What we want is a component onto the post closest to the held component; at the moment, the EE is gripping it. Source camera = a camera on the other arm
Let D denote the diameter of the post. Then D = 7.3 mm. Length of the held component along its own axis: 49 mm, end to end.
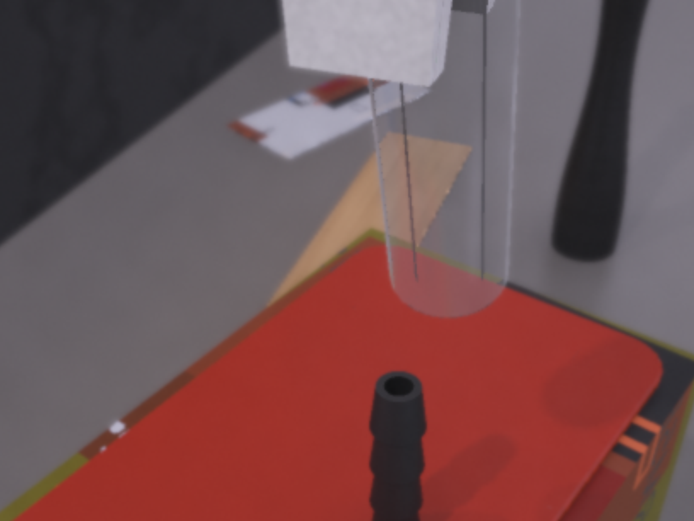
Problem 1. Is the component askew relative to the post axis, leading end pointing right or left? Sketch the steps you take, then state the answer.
Leading end at (449,272)
20 mm back along its center line: (444,132)
If it were straight, that would be at (459,102)
The difference has a component of 14.7 px left
At about 10.41 px/mm, that's 14.7 / 10.41 = 1.4 mm
Its top leans asin(1.4 / 20) = 4° that way, so its leading end points right
=> right

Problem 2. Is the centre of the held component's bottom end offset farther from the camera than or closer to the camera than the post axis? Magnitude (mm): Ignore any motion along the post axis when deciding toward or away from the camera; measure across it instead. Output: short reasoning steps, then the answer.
Leading end at (449,272), post at (398,386)
Gap along the axis ≈ 15.5 mm
Pushed straight on, it lands at (442,377)
Its miss has a component of 10.7 px farther from the camera
Scale that way ≈ 5.4 px/mm
Offset = 10.7 / 5.4 = 2.0 mm
=> farther, 2.0 mm

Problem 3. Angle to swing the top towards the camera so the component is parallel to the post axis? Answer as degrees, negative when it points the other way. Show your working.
If it were straight, the component would be seen about 55° from end-on
It's seen about 41° from end-on
Its top leans 55 - 41 = 14° closer to the camera, so its leading end points farther from the camera
=> -14

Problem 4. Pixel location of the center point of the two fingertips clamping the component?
(404,31)

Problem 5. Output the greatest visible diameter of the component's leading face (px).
118 px

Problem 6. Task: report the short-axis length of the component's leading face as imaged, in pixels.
91 px

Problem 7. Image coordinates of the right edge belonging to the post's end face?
(422,387)

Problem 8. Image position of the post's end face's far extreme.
(399,370)

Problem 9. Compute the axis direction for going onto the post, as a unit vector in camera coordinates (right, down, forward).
[-0.04, 0.73, 0.69]

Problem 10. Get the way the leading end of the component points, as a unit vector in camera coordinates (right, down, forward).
[0.04, 0.53, 0.85]

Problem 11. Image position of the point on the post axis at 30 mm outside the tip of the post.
(403,161)

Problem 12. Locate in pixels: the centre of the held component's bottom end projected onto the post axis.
(401,280)

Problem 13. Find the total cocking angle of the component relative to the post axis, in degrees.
15 degrees
